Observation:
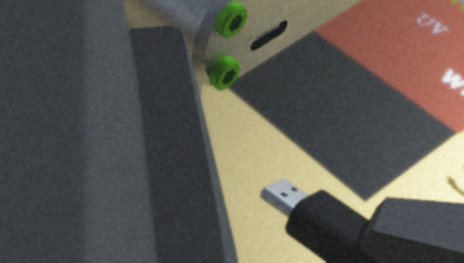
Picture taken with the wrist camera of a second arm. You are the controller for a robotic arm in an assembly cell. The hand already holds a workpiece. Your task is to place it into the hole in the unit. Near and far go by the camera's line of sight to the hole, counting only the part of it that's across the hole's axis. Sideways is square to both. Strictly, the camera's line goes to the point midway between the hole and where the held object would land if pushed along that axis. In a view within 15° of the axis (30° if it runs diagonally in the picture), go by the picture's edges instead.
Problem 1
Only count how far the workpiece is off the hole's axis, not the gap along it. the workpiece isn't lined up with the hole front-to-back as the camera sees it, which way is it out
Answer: back, away from the camera

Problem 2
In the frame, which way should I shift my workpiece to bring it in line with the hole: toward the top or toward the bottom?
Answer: top

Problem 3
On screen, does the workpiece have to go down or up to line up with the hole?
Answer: Up

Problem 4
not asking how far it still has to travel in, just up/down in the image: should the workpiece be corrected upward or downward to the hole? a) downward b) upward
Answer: b

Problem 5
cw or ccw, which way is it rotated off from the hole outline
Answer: cw

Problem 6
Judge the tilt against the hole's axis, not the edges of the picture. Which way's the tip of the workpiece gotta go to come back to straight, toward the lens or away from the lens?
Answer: Away

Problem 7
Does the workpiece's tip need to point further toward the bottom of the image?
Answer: No

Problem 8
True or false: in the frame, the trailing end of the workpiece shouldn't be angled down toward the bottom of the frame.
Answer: False

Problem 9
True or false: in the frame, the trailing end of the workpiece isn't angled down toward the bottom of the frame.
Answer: True
